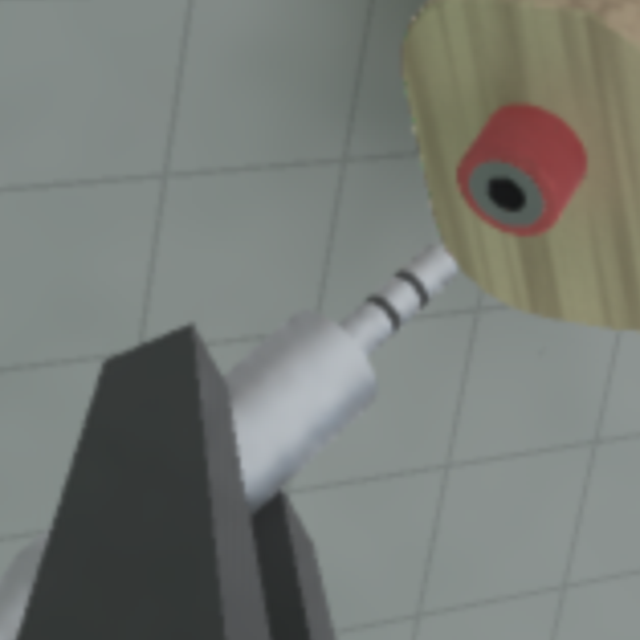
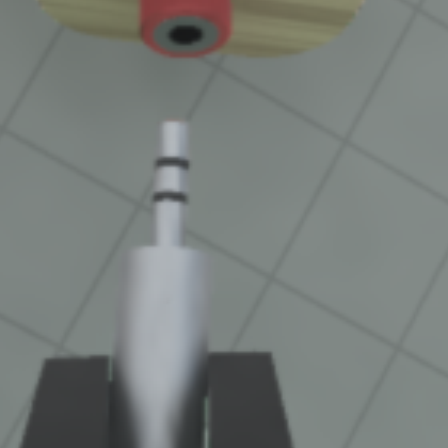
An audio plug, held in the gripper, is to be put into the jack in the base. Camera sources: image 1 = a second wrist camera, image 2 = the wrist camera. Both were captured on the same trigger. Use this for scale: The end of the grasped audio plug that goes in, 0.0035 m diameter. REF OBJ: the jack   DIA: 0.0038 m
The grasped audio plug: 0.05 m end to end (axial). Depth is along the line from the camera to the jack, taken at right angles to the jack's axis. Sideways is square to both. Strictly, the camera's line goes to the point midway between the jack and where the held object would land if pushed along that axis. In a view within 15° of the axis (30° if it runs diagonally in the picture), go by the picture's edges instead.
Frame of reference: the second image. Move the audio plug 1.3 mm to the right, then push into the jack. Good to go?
Not yet. Swing the audio plug's back end 4 degrees to the right and 14 degrees nearer to the camera, pivoting on its tip. Then make that move, and slide it straight in.
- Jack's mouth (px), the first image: x=506, y=193
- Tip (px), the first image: x=444, y=258
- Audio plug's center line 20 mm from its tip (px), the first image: x=281, y=405
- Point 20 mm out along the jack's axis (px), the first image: x=405, y=346
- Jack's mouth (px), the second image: x=185, y=34
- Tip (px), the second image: x=174, y=122
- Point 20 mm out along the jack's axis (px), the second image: x=188, y=201
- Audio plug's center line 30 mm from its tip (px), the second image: x=157, y=422
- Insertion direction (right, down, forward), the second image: [-0.06, -0.78, 0.62]
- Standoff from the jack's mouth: 10.5 mm
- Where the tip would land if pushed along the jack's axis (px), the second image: x=173, y=37
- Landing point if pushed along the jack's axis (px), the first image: x=495, y=182
